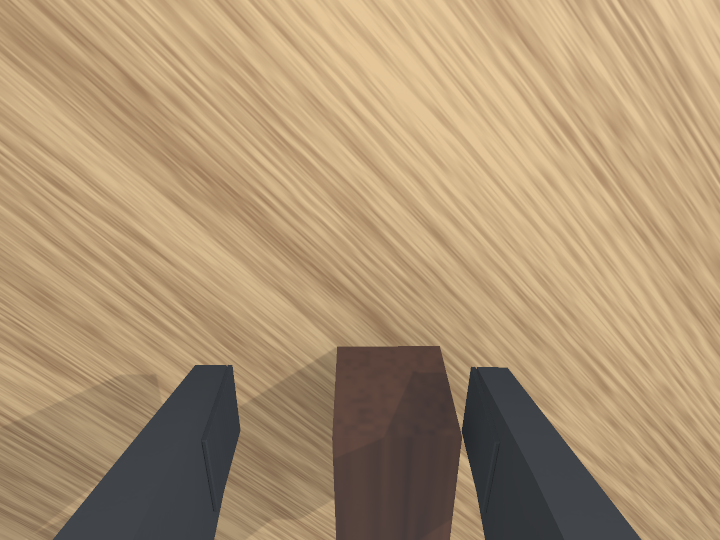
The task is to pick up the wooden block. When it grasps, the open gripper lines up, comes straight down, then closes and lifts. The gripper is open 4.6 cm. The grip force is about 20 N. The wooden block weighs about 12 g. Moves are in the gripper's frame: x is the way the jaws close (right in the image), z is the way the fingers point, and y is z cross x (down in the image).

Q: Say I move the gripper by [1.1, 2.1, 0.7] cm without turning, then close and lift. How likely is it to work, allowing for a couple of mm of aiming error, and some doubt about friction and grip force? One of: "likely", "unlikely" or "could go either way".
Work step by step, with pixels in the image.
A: Open fingertips: [300, 447] and [498, 448]
Their height above the table: 1.0 cm
Way in: clear.
The fingers overlap it by 1.8 cm from their tips.
Width at the pads: 2.3 cm
Once gripped, the pads press on it head-on.
Weight: about 12 g
Center of mass: [390, 440], 0.6 cm horizontally from the middle of where it's gripped
The pads can hold that.
Answer: likely
